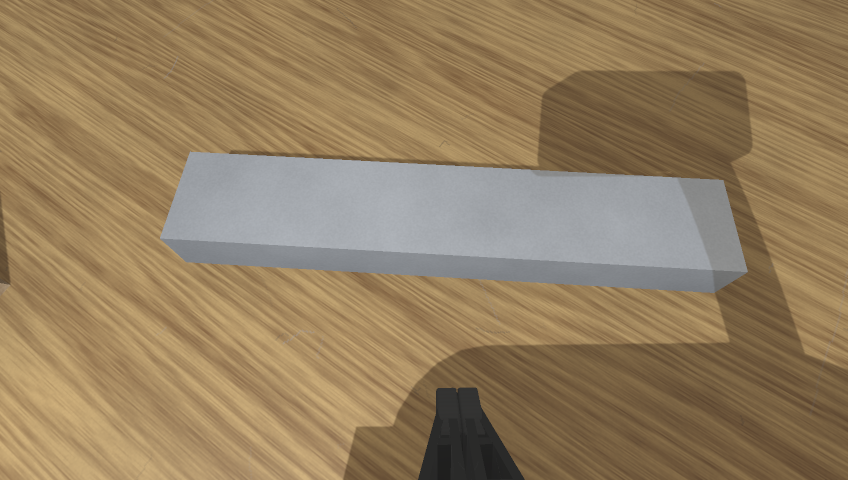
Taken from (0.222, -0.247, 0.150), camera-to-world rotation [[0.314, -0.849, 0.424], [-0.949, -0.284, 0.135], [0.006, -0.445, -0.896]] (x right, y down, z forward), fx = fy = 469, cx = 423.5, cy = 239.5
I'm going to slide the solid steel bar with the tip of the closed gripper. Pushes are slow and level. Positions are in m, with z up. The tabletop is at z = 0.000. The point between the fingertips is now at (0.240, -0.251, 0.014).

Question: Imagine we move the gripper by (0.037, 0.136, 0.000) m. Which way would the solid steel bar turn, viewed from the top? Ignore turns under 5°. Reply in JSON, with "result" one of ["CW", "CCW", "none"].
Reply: {"result": "CW"}

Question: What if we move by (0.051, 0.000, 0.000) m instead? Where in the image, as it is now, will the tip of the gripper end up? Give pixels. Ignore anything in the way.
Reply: (501, 249)
